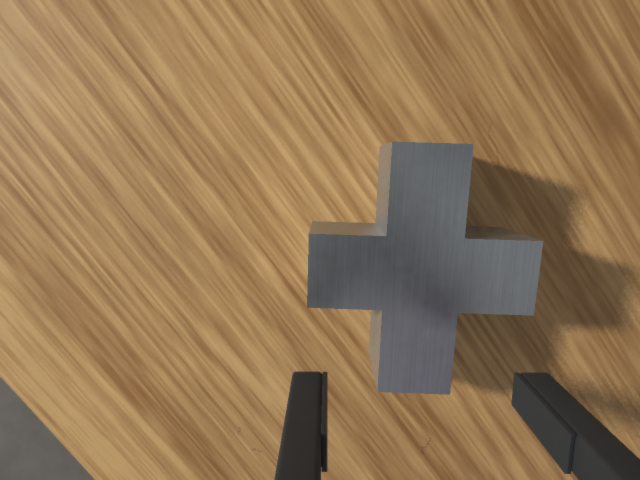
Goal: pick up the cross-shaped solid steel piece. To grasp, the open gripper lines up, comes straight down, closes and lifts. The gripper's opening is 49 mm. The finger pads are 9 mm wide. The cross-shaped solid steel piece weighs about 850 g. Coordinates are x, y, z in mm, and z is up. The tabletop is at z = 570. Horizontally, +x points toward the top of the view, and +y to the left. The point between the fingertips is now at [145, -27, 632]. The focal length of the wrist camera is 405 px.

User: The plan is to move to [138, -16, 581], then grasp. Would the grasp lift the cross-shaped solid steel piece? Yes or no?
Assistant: No

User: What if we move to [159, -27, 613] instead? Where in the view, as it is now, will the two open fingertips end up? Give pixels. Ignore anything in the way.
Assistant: [327, 312] and [487, 312]

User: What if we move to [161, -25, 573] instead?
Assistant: [324, 272] and [446, 272]

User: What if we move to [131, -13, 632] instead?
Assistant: [278, 435] and [457, 436]

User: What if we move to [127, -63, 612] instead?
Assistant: [440, 406] and [594, 407]

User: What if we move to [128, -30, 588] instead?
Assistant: [335, 365] and [463, 366]

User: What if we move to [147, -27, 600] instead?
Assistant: [327, 332] and [470, 333]
